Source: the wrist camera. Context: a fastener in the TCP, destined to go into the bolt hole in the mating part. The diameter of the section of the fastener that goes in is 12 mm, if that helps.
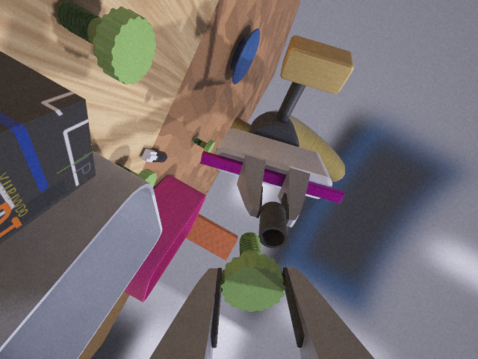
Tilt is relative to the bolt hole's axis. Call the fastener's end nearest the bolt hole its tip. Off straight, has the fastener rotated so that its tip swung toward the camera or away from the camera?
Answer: Away from the camera
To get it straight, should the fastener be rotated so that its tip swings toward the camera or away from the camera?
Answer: Toward the camera
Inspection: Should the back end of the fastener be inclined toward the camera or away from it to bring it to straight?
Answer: The back end should be inclined 6° away from the camera.
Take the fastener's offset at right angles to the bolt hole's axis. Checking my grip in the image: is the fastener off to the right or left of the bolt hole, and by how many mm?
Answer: Left, 14 mm
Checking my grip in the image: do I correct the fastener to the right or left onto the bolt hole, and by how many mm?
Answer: Right, 14 mm
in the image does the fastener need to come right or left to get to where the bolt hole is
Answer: right
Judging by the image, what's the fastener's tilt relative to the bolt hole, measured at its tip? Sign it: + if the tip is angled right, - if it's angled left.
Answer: -7°
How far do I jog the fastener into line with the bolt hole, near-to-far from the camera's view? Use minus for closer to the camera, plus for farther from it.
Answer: -2 mm
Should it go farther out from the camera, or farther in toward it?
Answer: Farther in toward the camera, 2 mm.
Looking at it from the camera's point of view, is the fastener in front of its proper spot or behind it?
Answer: behind
